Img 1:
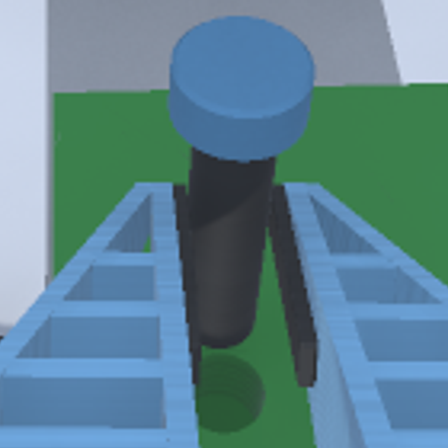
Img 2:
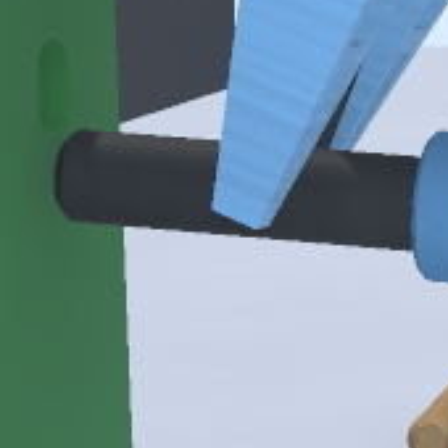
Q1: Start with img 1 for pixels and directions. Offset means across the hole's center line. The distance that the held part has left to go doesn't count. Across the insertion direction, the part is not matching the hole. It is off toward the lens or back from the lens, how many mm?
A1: Back from the lens, 7.4 mm.
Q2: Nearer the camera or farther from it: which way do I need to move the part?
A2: Nearer the camera.
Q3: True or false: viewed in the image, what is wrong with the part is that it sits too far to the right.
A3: False
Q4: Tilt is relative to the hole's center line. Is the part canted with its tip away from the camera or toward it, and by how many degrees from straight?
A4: Tip toward the camera, 5°
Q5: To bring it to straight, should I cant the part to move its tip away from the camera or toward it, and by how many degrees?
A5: Tip away from the camera, 5°
